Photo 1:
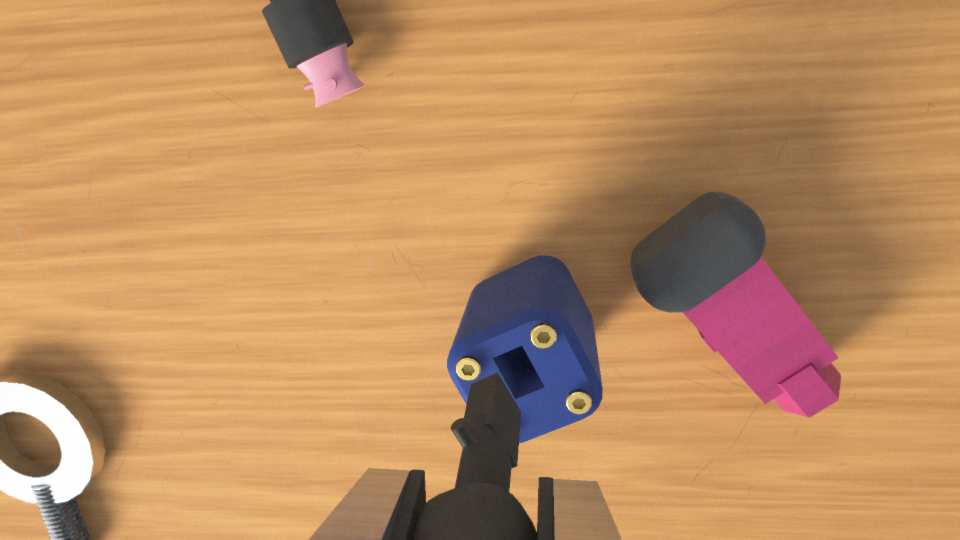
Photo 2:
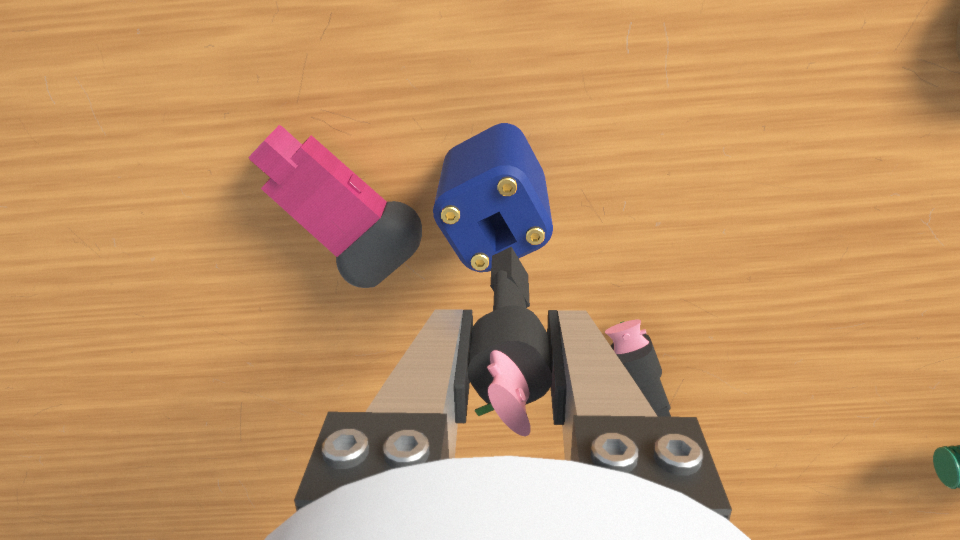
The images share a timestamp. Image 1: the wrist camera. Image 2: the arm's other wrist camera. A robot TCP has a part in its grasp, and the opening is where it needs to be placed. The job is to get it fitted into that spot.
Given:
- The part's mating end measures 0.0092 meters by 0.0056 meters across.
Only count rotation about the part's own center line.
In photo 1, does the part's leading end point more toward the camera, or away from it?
away
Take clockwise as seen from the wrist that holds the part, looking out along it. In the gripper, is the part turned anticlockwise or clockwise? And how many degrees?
anticlockwise, 28.6°
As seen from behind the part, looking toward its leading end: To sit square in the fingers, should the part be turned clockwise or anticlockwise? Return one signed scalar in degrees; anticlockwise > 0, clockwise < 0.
-28.6
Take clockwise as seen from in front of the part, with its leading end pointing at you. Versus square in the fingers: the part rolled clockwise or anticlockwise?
clockwise
